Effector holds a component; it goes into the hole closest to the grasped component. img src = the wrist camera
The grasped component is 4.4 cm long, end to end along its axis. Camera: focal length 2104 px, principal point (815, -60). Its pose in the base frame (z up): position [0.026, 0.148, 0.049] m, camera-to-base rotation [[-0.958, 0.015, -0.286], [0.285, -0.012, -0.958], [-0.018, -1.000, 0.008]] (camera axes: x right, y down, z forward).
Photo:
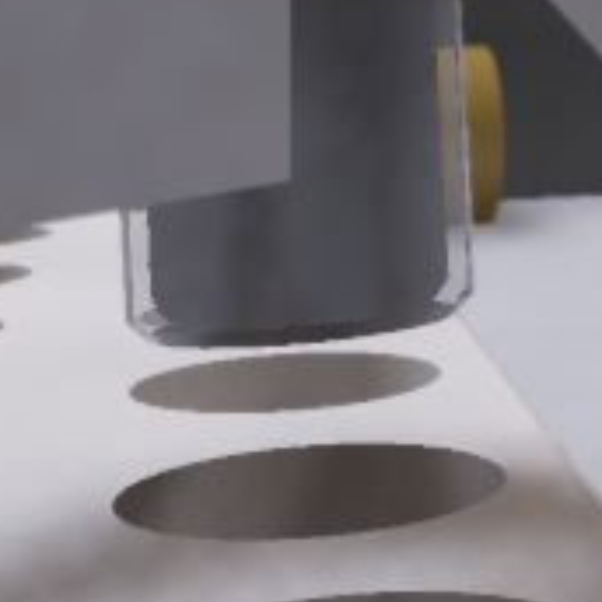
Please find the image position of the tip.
(304, 322)

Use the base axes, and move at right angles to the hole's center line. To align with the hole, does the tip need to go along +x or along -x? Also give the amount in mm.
0.3 mm -x

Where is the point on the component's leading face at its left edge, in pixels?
(145, 337)

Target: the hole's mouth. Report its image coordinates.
(313, 487)

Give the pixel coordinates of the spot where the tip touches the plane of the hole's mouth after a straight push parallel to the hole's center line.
(307, 490)

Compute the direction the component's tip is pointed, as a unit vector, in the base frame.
[-0.03, 0.03, -1.00]

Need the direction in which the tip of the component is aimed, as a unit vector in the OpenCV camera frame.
[0.06, 1.00, -0.03]

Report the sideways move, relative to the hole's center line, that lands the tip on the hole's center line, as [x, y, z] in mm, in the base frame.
[-0.3, -0.6, 0.0]

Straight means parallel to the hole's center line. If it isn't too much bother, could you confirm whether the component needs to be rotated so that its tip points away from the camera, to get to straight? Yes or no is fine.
Yes

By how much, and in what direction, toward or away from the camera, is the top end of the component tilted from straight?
2° away from the camera

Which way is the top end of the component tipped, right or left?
It's tipped left.

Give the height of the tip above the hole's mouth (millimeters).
8.9
